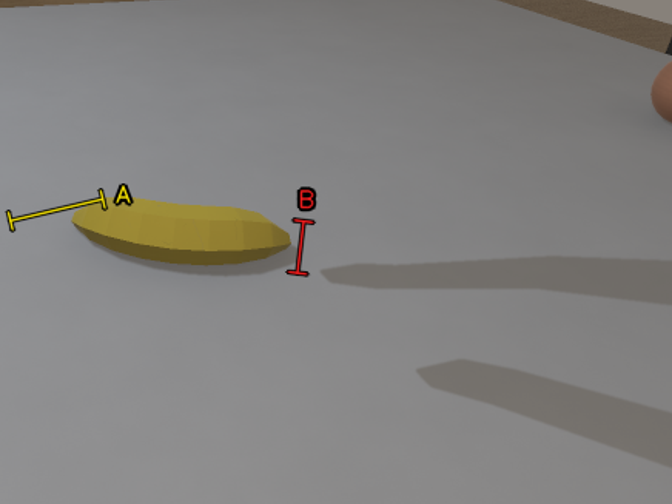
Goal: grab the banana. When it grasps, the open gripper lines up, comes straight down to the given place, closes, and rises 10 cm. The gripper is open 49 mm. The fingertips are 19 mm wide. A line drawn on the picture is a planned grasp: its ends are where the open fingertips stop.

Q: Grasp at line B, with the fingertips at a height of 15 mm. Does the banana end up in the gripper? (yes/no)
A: no
